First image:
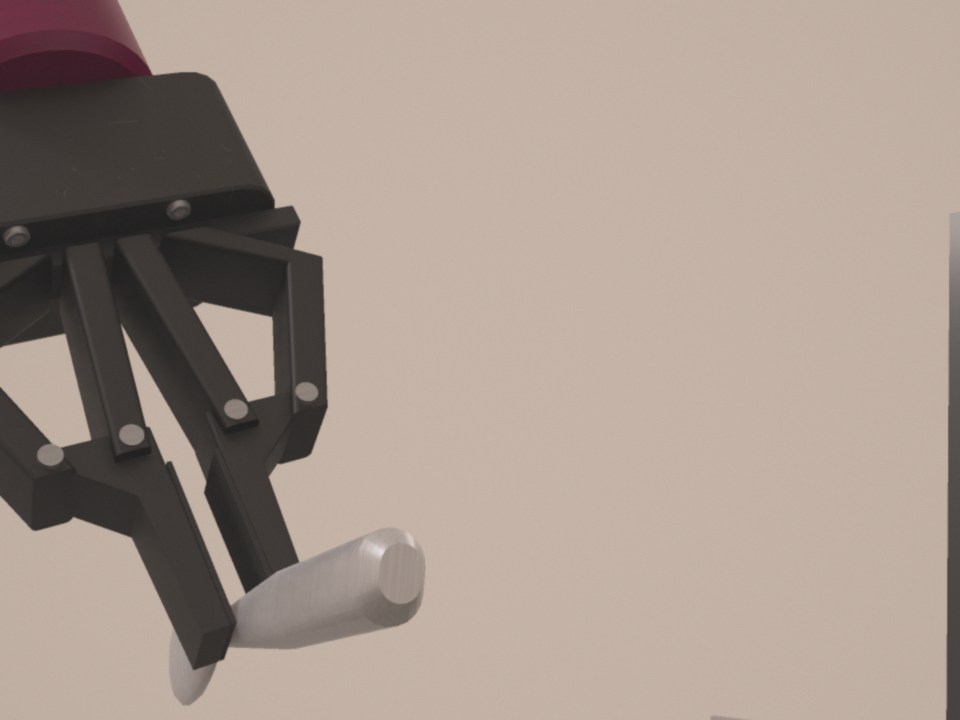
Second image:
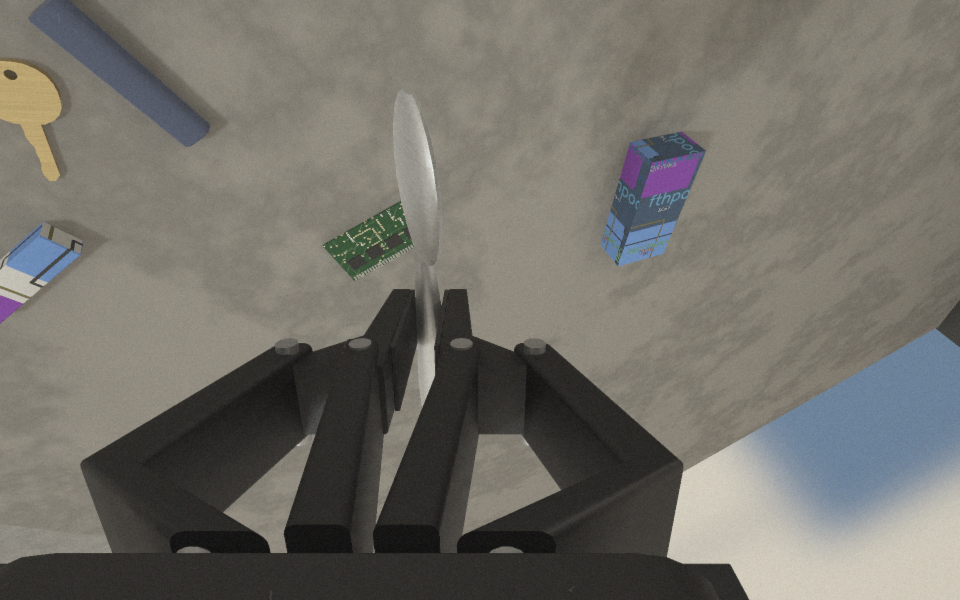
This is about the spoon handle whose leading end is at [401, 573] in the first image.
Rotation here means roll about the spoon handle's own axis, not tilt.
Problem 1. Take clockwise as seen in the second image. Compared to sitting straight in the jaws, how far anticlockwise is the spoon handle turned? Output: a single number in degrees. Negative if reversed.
23.8
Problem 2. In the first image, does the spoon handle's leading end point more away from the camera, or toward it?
Toward
